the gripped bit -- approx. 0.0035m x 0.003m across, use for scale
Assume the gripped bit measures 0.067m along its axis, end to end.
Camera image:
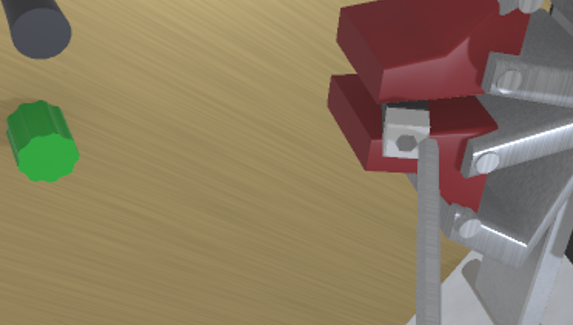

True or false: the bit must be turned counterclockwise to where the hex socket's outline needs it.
True
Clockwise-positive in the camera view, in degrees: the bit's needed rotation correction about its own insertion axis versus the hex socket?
-9°
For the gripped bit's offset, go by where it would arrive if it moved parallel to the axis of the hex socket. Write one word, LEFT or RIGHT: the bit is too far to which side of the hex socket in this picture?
RIGHT
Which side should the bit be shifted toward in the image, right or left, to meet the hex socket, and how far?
Left, 3.5 mm
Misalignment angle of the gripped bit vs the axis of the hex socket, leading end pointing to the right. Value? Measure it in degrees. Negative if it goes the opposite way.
3
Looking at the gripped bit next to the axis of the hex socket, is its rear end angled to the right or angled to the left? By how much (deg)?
3° left
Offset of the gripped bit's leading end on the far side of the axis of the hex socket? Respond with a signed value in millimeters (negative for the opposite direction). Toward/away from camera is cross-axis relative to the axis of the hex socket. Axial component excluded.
0.5
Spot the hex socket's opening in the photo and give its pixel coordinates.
[406, 143]
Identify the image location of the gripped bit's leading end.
[428, 145]
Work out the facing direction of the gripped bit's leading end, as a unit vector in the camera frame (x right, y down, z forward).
[0.01, -0.61, 0.79]
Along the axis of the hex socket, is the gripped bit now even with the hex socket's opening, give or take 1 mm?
yes
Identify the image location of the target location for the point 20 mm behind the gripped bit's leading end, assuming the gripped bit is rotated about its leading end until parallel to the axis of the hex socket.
[435, 224]
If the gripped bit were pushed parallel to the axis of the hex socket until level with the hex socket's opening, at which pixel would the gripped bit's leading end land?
[428, 144]
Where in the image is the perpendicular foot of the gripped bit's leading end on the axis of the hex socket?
[406, 144]
